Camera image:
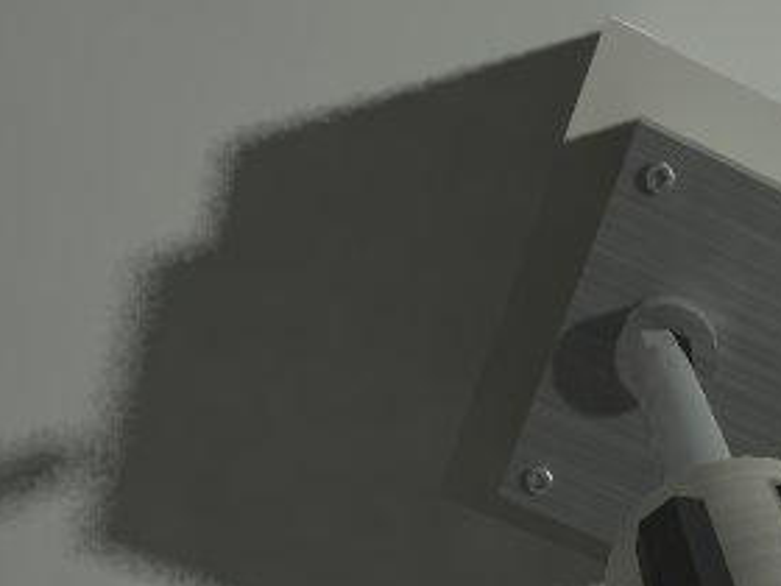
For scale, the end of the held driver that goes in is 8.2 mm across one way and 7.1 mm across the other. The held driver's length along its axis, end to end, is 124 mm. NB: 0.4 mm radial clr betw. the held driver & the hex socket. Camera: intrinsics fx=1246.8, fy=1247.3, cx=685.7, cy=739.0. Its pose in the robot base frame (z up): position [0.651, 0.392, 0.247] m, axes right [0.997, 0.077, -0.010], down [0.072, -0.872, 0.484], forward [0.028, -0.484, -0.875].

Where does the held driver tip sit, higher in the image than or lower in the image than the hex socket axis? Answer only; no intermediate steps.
higher
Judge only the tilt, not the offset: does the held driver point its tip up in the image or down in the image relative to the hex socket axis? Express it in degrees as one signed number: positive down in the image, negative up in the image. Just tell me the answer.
-3
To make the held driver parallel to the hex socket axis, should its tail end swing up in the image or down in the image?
up
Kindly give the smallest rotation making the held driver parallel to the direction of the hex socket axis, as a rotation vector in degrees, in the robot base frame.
[-3, -8, 0]
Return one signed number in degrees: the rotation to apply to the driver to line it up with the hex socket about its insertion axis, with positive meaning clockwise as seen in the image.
24
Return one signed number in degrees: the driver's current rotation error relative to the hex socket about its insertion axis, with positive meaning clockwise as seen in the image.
-24
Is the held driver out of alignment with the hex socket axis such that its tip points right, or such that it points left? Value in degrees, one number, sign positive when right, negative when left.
-8
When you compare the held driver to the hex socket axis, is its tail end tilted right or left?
right
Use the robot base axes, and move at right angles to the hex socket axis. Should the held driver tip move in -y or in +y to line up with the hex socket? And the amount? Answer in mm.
2 mm -y
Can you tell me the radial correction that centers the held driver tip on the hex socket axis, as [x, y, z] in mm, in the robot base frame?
[1.6, -2.2, 0.0]
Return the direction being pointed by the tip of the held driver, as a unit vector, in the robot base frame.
[-0.14, 0.05, -0.99]
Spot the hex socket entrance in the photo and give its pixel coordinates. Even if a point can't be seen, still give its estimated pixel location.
(666, 357)
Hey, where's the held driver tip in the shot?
(654, 354)
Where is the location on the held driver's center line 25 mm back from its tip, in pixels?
(674, 408)
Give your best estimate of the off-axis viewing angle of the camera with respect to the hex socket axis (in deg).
12
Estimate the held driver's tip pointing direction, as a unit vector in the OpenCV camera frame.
[-0.12, -0.53, 0.84]
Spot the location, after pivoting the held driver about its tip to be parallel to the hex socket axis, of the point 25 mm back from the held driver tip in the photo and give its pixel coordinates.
(648, 397)
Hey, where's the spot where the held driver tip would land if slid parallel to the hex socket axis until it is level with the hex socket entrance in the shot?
(656, 341)
